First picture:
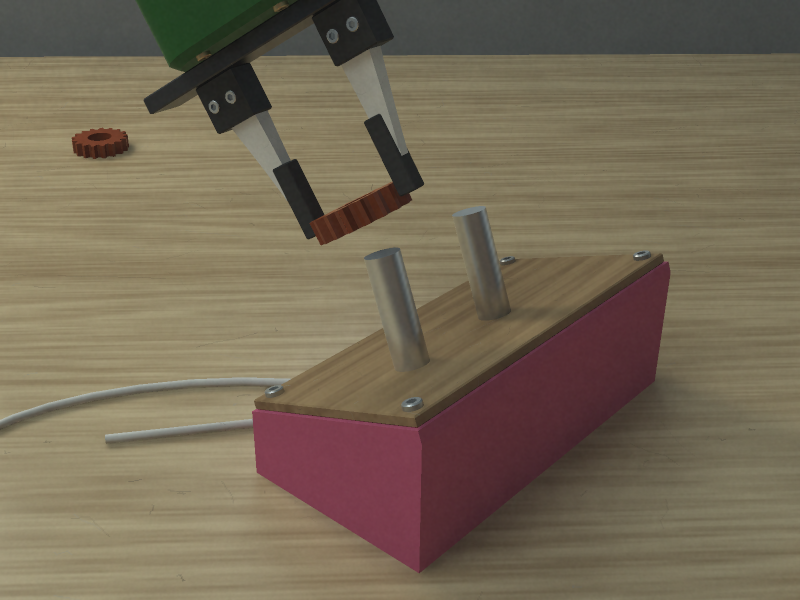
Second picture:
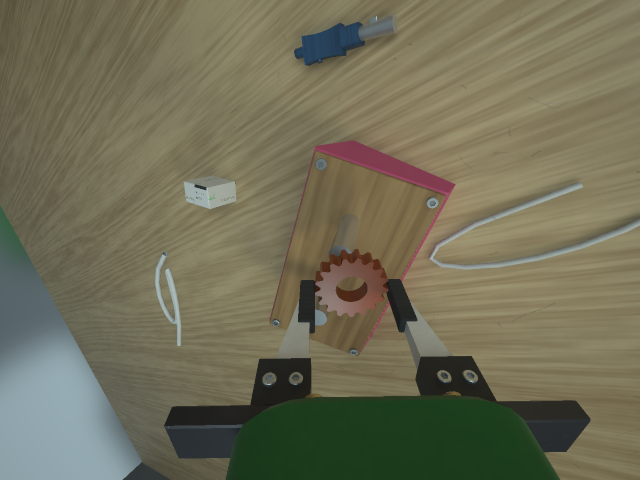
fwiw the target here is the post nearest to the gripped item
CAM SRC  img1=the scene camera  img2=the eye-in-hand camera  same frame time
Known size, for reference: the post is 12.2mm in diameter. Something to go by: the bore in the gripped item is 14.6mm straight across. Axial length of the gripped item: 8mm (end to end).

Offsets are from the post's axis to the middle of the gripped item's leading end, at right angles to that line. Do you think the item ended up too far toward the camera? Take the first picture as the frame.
No
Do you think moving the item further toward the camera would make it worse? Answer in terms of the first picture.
No
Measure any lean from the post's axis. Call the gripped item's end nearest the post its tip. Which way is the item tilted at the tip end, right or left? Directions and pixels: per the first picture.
Right
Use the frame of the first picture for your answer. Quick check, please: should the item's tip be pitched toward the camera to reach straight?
No
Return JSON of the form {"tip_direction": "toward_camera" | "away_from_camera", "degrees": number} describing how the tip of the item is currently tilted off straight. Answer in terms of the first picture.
{"tip_direction": "toward_camera", "degrees": 7.1}
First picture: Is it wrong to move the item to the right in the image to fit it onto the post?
No
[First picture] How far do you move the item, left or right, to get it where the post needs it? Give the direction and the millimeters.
2.2 mm right
